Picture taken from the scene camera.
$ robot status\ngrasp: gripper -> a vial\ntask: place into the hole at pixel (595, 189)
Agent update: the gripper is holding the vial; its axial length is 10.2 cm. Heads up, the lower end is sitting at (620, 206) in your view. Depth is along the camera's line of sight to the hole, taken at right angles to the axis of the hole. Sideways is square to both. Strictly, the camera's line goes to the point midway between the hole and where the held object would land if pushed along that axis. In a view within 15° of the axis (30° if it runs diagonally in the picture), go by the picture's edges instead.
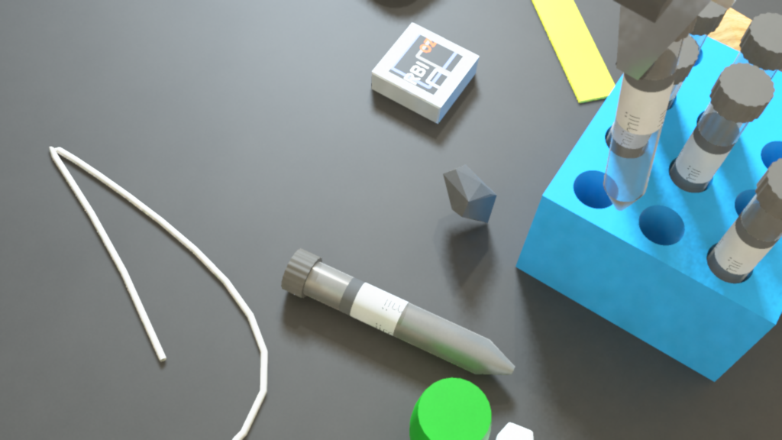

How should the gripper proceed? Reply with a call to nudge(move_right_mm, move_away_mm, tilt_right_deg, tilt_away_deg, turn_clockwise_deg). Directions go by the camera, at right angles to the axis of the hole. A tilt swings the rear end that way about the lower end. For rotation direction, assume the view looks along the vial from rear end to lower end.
nudge(-10.9, 10.0, 9, -1, 0)
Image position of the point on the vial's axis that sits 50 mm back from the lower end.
(639, 117)
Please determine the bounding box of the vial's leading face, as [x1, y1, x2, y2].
[614, 202, 625, 210]
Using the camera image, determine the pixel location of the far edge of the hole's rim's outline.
(604, 172)
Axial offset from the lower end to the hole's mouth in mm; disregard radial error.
10.7 mm
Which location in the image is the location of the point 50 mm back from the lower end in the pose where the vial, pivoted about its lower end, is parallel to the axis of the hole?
(662, 127)
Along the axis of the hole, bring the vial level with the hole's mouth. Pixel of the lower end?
(612, 221)
